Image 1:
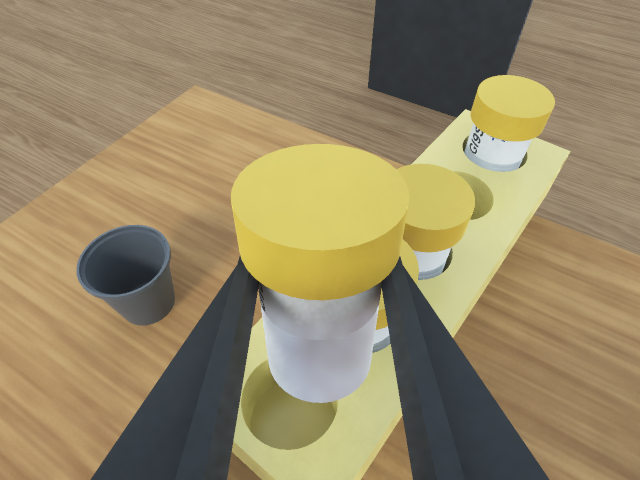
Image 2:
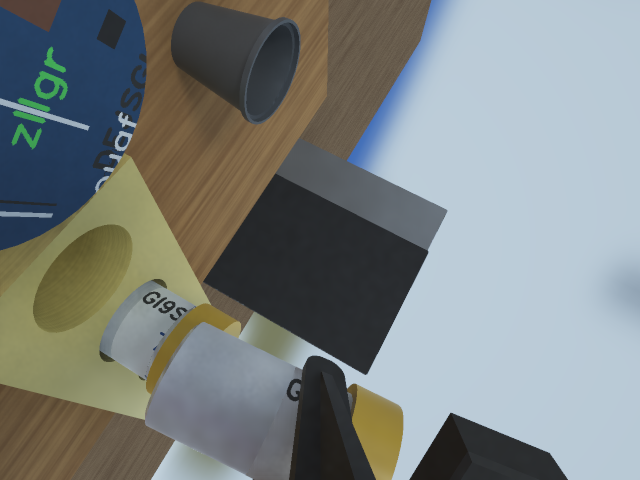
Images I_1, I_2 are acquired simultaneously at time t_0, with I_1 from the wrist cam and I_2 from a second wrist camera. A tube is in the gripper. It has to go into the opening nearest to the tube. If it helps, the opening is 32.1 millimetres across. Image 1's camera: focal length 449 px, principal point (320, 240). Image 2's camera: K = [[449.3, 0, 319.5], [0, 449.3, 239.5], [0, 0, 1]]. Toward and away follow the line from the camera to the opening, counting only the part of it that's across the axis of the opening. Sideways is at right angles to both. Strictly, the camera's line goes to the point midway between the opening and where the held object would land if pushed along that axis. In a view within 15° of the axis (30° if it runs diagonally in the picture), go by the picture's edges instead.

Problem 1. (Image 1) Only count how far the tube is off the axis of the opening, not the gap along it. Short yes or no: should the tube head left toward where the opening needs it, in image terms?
Yes
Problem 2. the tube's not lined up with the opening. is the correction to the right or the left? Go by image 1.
to the left
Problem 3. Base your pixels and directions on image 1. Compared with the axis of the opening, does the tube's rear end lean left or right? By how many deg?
0.9 deg right
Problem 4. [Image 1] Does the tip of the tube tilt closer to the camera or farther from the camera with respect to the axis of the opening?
closer
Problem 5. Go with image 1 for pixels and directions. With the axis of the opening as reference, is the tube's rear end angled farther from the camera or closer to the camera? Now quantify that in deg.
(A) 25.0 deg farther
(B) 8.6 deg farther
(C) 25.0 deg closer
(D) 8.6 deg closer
B
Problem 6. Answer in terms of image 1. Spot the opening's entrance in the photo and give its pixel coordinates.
(289, 398)
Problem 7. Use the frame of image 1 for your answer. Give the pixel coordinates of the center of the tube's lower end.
(319, 356)
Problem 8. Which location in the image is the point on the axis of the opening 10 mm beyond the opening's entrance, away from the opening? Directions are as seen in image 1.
(288, 386)
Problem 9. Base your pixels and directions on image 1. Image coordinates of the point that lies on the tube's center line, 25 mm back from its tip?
(319, 297)
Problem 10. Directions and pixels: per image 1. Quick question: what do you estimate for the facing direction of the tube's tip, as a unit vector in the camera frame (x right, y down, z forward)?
[0.00, 0.74, 0.67]
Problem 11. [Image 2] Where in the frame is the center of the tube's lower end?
(174, 370)
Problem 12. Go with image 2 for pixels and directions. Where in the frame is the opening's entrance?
(88, 278)
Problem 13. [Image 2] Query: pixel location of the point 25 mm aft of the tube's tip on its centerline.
(261, 413)
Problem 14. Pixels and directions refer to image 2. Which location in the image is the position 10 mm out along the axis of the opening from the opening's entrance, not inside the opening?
(118, 296)
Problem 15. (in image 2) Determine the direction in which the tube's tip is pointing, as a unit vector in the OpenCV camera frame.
[-0.90, -0.43, 0.02]
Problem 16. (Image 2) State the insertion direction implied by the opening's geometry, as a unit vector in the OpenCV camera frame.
[-0.87, -0.46, 0.17]
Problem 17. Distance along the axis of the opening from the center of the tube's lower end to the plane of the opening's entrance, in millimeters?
31.9 mm
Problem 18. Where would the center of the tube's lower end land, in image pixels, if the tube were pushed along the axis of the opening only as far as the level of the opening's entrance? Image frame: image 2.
(77, 310)
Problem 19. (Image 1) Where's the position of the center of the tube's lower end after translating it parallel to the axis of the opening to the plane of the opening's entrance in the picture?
(319, 397)
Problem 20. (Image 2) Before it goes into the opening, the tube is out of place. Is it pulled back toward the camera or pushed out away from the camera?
Pushed out
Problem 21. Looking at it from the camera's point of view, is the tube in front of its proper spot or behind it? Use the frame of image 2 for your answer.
behind
